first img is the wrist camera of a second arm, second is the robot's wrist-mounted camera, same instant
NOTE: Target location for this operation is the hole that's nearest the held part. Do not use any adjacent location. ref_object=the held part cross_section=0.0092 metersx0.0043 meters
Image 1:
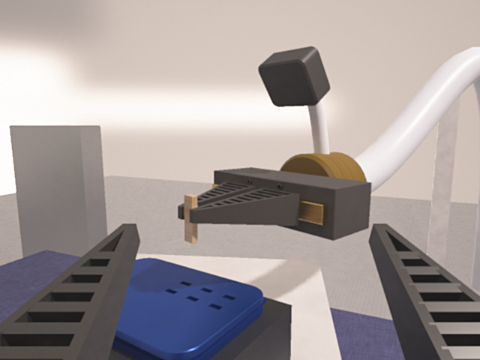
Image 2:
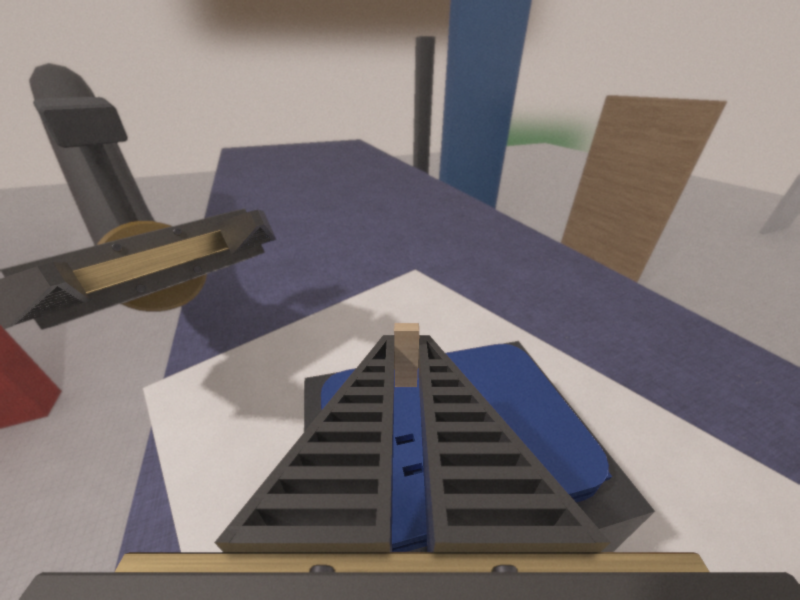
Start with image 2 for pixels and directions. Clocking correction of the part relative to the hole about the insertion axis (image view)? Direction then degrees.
CCW 13.3 deg
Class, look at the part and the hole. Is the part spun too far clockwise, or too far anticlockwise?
clockwise
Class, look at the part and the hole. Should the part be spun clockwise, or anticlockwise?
anticlockwise
